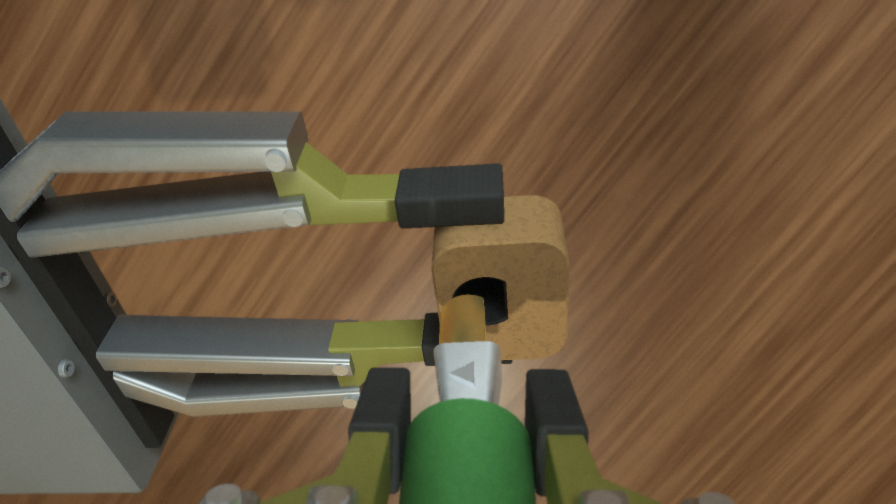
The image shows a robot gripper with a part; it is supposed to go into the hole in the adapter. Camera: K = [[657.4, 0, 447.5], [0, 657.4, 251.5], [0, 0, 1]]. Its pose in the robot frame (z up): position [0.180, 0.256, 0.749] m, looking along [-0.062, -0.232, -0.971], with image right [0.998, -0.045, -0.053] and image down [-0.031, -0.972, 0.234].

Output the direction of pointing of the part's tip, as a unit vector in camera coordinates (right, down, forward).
[0.03, -0.64, 0.77]
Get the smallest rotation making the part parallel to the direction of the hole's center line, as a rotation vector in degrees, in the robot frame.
[0, 0, 0]
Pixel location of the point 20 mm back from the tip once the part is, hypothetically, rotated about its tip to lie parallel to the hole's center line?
[468, 381]
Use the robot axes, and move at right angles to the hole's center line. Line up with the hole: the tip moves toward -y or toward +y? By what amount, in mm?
0.1 mm +y
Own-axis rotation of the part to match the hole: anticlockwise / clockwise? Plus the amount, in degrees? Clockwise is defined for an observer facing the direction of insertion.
0°
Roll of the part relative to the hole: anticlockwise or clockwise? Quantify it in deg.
0°
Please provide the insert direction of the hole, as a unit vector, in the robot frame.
[0.00, 0.44, -0.90]
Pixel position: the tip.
[468, 314]
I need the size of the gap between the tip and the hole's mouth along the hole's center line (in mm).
3.8
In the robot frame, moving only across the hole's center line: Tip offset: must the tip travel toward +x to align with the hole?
yes
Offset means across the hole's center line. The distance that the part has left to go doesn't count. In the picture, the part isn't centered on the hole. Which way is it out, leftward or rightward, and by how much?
Leftward, 4.0 mm
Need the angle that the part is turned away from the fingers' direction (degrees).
26
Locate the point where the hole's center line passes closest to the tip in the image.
[485, 313]
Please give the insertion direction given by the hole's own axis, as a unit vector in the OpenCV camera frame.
[0.03, -0.64, 0.77]
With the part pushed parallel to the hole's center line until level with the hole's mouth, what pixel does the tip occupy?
[468, 302]
